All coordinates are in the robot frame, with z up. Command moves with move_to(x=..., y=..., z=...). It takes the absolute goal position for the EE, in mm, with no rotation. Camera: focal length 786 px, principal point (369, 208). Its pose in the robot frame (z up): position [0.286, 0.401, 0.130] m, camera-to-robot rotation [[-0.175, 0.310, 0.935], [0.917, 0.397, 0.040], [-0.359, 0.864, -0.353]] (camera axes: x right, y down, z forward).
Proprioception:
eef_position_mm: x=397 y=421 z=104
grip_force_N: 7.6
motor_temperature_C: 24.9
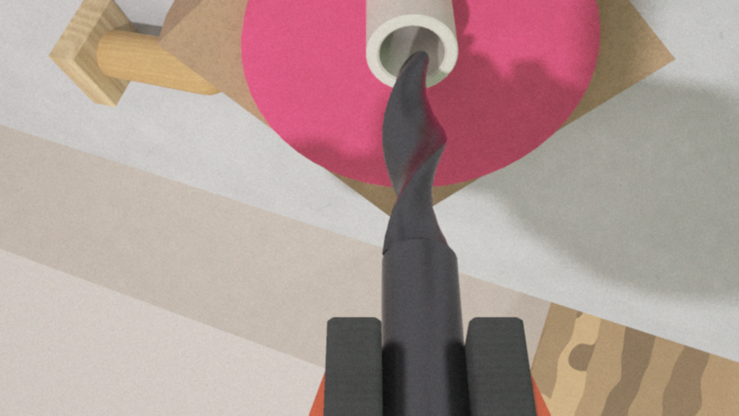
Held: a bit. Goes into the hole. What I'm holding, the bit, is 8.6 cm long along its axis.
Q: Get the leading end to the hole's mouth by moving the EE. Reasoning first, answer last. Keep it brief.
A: Now at x=397 y=421 z=104
Move by x=3 y=-1 z=-6
x: 397 + 3 = 400
y: 421 - 1 = 420
z: 104 - 6 = 98
Final answer: move_to(x=400, y=420, z=98)
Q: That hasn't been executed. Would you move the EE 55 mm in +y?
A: move_to(x=397, y=476, z=104)
